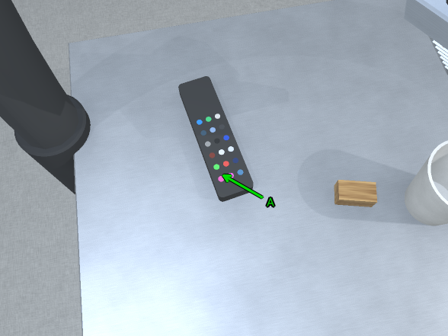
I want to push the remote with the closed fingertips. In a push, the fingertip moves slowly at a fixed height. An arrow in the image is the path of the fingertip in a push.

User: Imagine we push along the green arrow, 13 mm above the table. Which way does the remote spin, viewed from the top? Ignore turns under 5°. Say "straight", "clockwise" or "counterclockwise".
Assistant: clockwise
